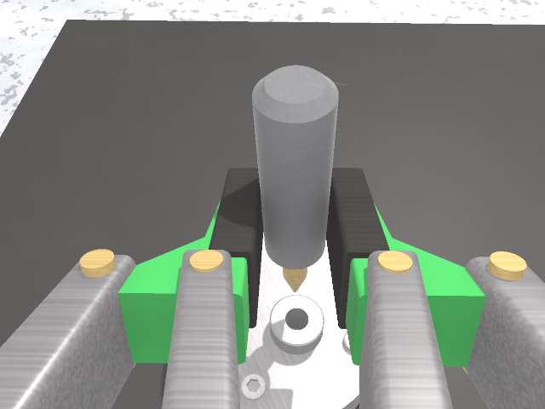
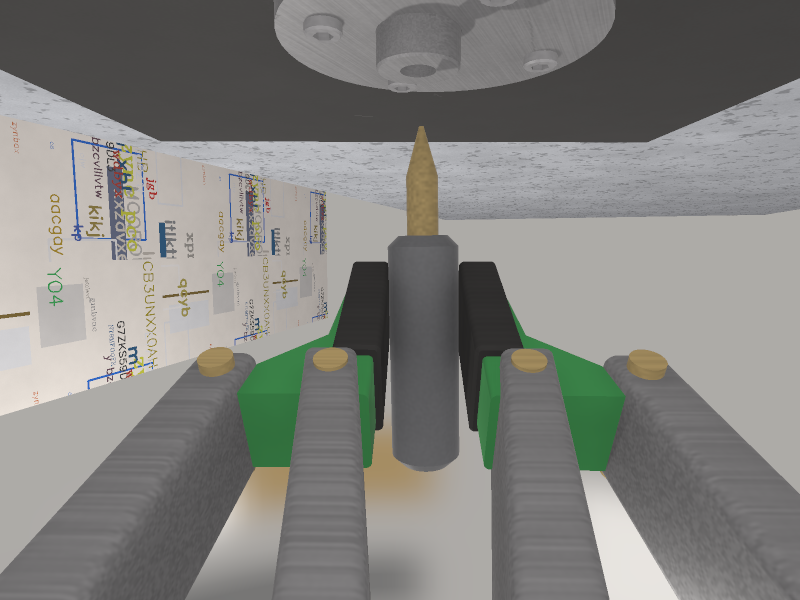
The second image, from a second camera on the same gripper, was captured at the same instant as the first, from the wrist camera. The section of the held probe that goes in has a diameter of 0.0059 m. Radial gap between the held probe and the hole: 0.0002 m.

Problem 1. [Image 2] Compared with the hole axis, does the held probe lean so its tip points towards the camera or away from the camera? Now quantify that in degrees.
towards, 1°
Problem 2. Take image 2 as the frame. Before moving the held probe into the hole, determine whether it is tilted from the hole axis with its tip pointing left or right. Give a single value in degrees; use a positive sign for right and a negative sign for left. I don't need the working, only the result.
-1
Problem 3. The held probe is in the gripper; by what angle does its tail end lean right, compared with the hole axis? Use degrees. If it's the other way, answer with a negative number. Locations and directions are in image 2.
1
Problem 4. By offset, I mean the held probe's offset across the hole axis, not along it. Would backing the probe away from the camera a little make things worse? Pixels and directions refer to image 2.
Yes
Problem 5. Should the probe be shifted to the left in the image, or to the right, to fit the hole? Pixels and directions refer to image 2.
It should be shifted to the left.
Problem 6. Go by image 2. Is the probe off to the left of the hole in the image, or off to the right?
It's off to the right.
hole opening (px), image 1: (296, 318)
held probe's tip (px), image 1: (294, 291)
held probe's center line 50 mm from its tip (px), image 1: (295, 152)
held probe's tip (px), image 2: (421, 126)
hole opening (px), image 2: (418, 71)
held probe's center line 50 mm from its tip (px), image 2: (424, 390)
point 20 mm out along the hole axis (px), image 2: (417, 188)
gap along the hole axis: 8.4 mm
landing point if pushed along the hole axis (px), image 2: (421, 78)
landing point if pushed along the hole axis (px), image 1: (294, 305)
